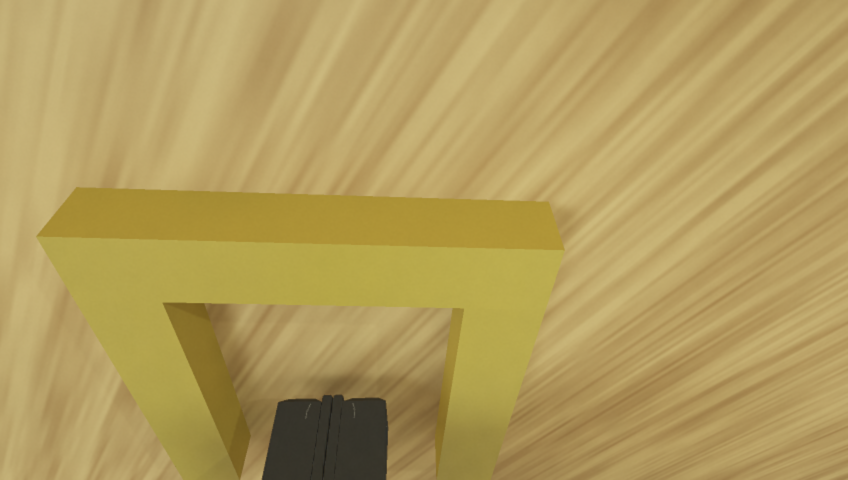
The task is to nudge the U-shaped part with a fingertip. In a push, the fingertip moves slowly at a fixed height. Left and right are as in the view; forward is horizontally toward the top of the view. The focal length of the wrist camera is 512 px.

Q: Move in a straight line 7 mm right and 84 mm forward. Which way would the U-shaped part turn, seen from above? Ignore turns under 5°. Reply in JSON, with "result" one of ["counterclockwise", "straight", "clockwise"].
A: {"result": "straight"}

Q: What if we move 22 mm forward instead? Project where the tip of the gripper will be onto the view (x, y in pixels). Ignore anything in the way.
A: (324, 353)
